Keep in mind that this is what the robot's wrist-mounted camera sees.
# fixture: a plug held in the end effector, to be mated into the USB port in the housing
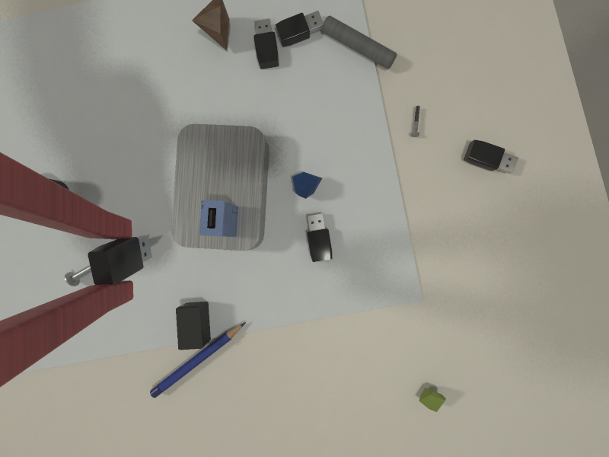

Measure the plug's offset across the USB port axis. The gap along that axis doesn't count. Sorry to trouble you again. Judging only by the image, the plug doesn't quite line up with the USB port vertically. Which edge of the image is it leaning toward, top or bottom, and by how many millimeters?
Bottom, 17.6 mm
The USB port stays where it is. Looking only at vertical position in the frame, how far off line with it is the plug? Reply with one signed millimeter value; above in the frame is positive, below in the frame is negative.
-17.6 mm
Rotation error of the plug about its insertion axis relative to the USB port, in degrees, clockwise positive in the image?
-6.6
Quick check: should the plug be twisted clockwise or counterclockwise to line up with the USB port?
clockwise
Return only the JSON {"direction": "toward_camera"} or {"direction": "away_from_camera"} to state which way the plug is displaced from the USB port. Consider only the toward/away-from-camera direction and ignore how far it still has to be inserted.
{"direction": "away_from_camera"}
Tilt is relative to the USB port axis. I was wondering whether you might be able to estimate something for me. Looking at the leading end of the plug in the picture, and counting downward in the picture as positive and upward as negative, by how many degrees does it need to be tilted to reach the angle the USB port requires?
+13.6°
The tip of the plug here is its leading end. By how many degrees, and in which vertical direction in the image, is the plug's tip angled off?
13.6° up
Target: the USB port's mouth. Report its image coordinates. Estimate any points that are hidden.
(211, 218)
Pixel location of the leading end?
(146, 246)
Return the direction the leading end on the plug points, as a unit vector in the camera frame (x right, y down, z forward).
[0.05, -0.21, 0.98]
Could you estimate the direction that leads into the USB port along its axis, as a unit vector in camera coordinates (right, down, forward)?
[0.04, 0.03, 1.00]
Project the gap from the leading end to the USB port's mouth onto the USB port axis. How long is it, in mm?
25.2 mm
